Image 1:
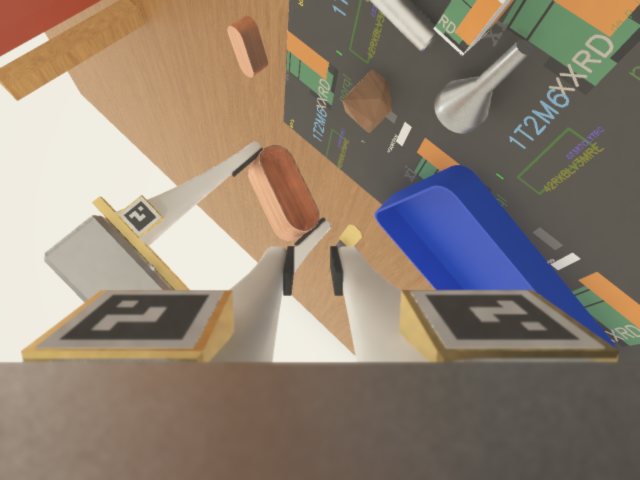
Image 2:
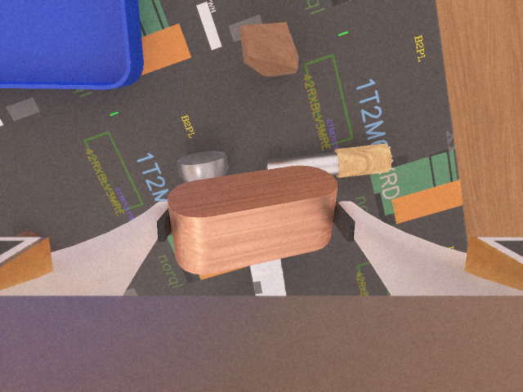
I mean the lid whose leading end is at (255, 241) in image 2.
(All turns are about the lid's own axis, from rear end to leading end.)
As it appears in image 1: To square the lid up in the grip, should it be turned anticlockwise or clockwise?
Anticlockwise
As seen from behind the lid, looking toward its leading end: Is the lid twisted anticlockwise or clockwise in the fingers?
Anticlockwise
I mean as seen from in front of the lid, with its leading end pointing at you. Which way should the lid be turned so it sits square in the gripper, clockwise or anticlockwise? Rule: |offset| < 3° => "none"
Anticlockwise
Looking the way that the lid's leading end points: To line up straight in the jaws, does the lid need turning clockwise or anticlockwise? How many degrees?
18° clockwise
